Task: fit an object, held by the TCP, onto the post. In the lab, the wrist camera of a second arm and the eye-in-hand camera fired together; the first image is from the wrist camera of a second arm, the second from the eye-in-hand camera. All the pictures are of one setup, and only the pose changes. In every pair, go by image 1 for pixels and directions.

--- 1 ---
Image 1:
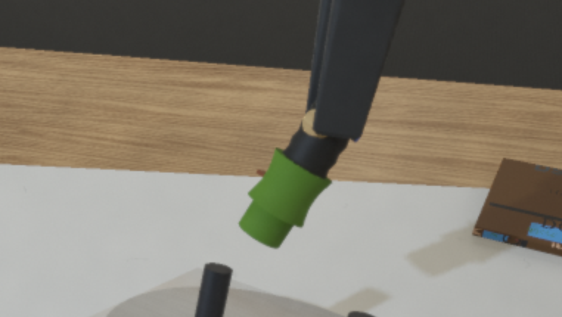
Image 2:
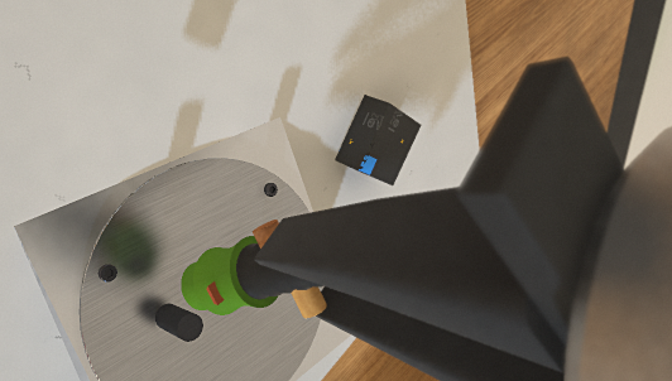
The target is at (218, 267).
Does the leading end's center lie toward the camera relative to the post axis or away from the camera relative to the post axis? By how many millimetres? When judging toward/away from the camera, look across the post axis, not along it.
Away, 12.6 mm

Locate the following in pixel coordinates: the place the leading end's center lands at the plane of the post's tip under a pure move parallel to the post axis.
(252, 263)

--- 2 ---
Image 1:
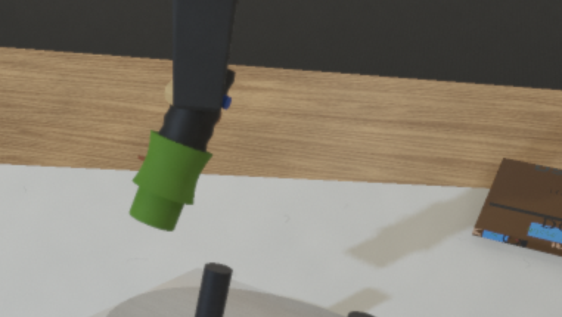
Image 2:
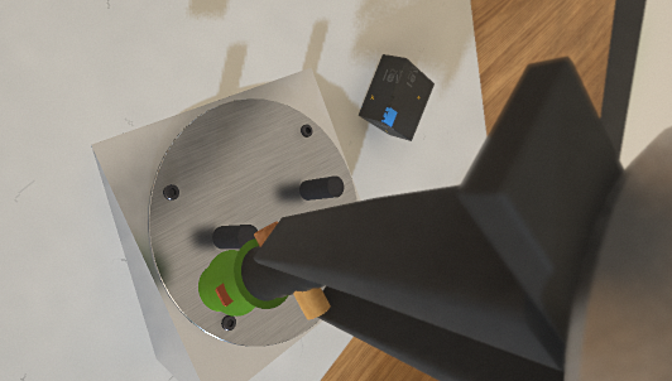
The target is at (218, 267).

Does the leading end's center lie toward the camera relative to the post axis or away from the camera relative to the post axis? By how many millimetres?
Away, 3.9 mm

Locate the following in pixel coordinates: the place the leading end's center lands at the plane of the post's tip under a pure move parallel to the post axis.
(146, 251)

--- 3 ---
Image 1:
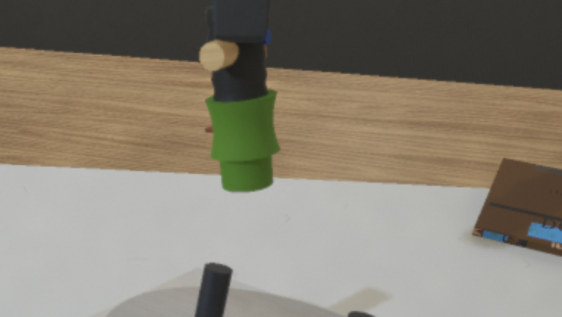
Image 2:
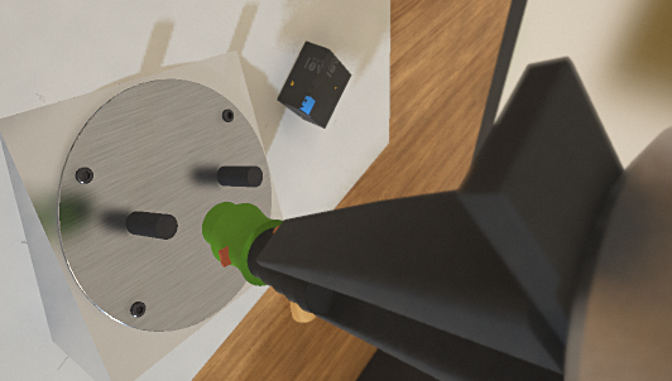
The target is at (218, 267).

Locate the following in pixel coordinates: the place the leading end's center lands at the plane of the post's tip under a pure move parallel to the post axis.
(230, 269)

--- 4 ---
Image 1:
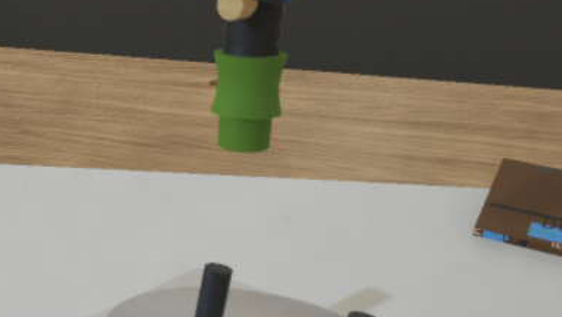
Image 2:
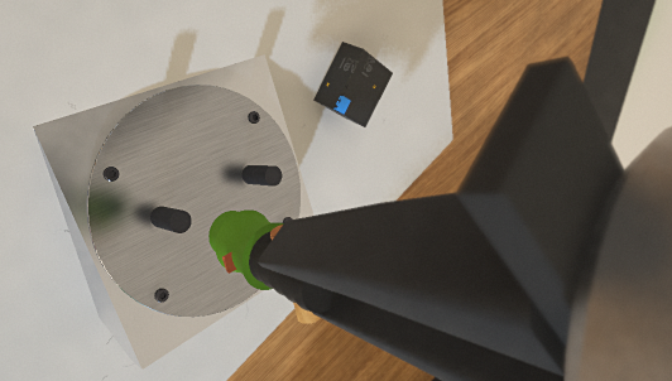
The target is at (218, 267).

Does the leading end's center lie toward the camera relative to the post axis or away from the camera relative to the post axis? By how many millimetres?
Away, 0.4 mm

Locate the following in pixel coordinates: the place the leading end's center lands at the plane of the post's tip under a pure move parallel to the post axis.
(218, 267)

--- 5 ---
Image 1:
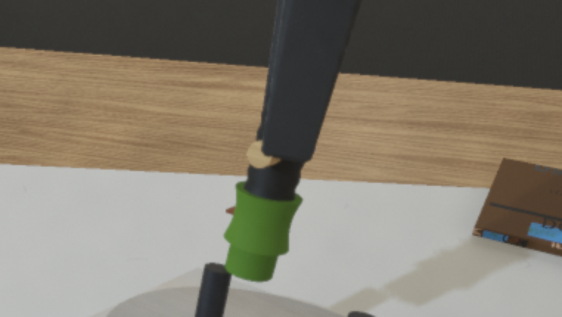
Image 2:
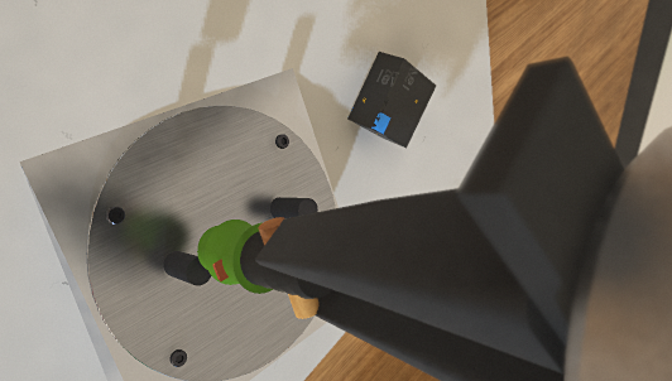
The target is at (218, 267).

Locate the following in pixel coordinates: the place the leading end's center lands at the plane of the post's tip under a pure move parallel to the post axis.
(248, 273)
